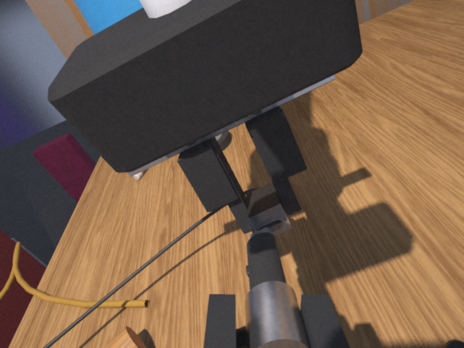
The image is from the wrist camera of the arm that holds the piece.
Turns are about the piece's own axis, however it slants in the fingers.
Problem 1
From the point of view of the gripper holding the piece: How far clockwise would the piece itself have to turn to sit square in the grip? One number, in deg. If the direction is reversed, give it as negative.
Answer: 27.6
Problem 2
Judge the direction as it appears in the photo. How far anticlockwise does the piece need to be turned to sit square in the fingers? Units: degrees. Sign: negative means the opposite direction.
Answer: -27.6
